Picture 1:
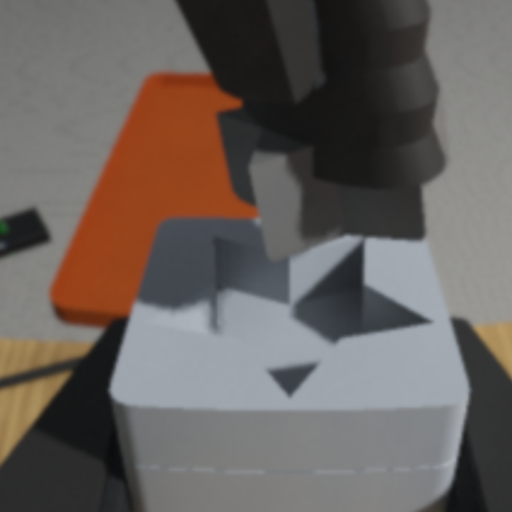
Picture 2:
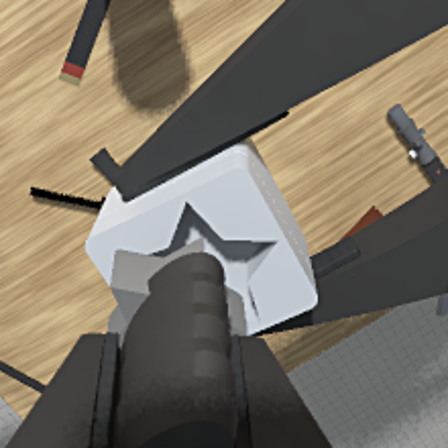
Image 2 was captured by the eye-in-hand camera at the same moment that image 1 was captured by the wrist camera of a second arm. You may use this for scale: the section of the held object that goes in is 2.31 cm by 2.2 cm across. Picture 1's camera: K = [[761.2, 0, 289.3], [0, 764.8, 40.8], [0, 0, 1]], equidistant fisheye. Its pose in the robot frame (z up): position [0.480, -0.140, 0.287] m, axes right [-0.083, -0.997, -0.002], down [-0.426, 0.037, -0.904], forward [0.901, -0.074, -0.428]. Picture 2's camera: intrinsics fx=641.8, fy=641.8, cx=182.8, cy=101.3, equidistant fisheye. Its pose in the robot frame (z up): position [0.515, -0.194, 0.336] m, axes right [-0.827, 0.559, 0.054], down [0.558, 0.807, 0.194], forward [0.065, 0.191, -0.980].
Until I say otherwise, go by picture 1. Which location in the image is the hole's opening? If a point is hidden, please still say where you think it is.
x=289, y=298
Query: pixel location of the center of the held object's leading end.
x=343, y=202
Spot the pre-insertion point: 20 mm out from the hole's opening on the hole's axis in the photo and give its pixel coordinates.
x=289, y=121
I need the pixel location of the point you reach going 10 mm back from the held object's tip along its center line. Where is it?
x=329, y=112
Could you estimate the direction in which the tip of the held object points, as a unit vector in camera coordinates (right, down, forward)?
[0.16, 0.94, 0.29]
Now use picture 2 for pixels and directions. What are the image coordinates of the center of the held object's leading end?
x=171, y=287
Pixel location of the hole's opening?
x=202, y=275
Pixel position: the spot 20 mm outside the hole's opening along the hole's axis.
x=196, y=340
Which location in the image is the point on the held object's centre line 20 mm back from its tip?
x=169, y=374
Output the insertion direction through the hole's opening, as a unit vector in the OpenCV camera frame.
[0.08, -0.26, 0.96]
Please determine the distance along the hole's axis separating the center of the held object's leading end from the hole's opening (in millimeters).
10
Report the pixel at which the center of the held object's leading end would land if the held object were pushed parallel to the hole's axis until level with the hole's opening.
x=176, y=258
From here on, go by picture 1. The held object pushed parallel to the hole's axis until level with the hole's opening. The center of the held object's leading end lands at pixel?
x=340, y=284
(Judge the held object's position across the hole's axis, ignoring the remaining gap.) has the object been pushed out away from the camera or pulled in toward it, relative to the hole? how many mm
pushed out away from the camera, 3 mm
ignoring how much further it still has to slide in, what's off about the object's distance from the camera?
it's too far
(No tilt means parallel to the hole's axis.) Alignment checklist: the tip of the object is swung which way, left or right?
right
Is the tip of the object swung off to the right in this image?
Yes.
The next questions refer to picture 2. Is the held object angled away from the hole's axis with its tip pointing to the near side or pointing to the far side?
near side
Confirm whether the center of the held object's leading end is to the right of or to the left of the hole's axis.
left
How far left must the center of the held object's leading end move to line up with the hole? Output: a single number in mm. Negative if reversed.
-5
